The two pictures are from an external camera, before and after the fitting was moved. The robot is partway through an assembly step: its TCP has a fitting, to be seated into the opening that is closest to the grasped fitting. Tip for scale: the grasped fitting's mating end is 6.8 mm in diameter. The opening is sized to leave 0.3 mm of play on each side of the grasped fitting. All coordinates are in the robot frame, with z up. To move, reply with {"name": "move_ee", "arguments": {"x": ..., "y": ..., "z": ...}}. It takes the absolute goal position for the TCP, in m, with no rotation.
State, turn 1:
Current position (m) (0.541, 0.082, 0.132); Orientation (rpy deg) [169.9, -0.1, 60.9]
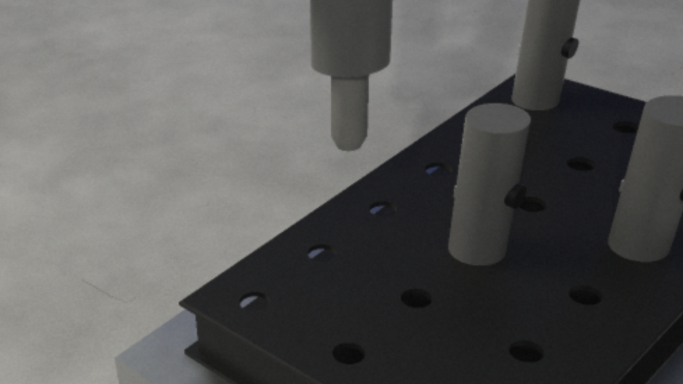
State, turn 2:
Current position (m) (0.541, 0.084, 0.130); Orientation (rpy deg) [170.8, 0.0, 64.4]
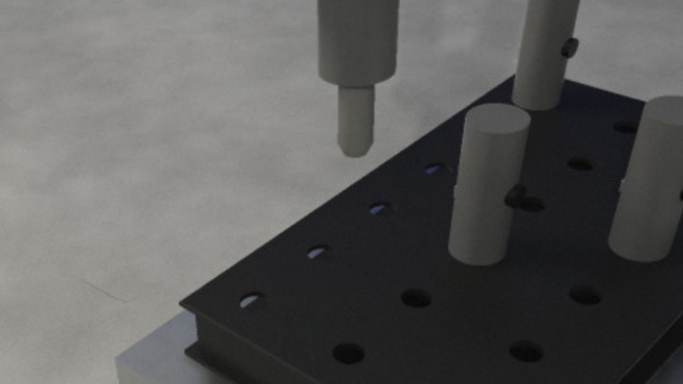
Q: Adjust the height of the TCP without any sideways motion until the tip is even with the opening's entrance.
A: {"name": "move_ee", "arguments": {"x": 0.541, "y": 0.084, "z": 0.080}}
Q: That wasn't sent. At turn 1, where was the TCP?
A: (0.541, 0.082, 0.132)
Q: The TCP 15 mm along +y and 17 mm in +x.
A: {"name": "move_ee", "arguments": {"x": 0.558, "y": 0.099, "z": 0.130}}
